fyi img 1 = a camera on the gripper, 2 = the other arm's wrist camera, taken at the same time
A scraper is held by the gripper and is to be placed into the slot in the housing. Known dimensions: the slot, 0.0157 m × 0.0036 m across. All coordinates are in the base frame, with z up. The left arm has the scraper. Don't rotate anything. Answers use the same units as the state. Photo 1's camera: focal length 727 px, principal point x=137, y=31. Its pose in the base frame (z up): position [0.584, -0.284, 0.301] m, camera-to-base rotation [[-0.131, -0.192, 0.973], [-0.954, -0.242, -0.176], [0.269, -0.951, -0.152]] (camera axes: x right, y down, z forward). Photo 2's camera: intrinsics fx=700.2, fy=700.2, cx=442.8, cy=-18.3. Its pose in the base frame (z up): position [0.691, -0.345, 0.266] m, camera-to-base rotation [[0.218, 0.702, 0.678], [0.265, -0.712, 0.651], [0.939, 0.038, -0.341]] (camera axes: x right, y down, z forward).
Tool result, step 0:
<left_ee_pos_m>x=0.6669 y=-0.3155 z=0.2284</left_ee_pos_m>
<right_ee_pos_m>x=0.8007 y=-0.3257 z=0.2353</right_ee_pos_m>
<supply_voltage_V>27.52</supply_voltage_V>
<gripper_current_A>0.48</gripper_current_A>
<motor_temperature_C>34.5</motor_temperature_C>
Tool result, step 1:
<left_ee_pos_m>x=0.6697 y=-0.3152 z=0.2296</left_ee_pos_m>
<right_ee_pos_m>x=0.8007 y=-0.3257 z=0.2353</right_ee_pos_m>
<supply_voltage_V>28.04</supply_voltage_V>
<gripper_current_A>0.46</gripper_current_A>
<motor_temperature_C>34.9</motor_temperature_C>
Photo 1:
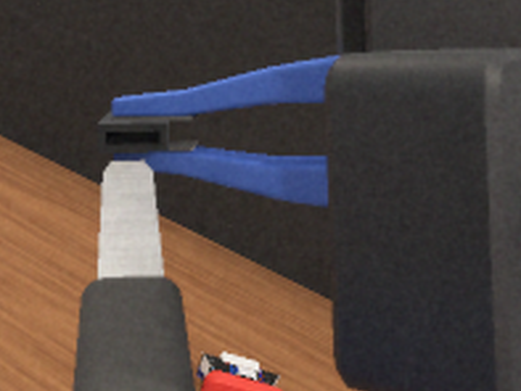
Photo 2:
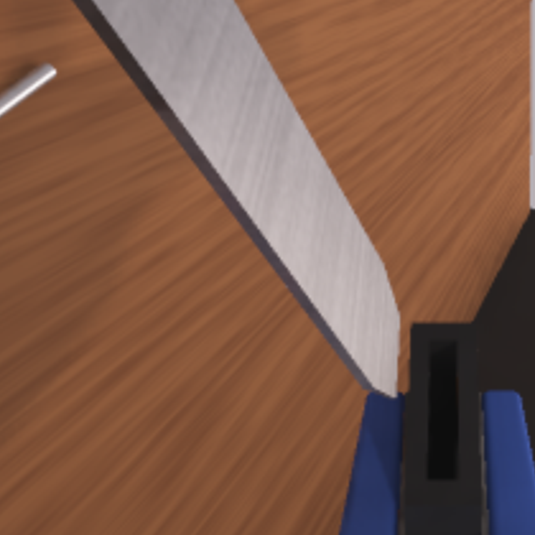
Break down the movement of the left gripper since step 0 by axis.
x=0.0028 y=0.0003 z=0.0012
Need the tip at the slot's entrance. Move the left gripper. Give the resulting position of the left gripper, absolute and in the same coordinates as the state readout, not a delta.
x=0.6793 y=-0.3168 z=0.2336
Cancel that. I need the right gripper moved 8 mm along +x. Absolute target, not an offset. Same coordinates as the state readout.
x=0.8087 y=-0.3257 z=0.2353
